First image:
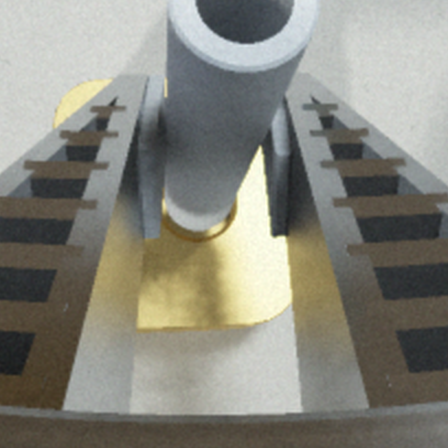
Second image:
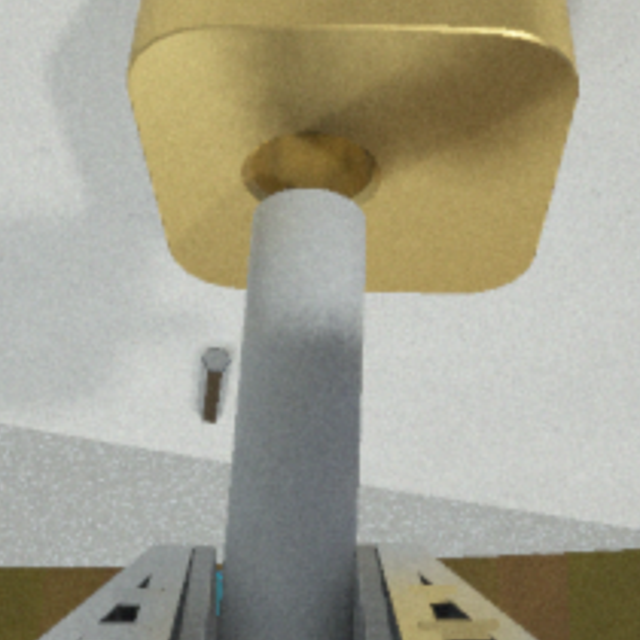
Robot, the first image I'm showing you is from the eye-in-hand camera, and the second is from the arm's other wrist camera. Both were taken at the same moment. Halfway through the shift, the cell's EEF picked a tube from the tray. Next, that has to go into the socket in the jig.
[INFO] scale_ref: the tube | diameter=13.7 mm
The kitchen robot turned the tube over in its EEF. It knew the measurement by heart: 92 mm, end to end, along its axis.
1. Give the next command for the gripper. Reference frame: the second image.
It's lined up and straight, so guide it straight in.
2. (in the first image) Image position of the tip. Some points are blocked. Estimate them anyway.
x=198, y=197
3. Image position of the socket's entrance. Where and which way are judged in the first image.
x=197, y=201
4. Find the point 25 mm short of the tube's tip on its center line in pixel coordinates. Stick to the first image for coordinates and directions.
x=205, y=169
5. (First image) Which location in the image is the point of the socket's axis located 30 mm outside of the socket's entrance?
x=203, y=168
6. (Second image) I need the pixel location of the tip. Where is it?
x=309, y=222
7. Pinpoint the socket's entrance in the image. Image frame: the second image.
x=311, y=176
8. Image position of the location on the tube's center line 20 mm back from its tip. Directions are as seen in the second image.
x=301, y=369
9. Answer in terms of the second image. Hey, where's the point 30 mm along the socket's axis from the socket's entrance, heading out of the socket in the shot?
x=301, y=394
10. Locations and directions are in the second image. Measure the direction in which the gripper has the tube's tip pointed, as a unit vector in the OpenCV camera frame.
[0.06, -0.91, 0.40]
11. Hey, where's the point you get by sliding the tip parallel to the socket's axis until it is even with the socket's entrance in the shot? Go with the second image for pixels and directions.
x=311, y=174
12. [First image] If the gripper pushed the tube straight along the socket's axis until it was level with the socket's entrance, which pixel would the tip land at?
x=197, y=203
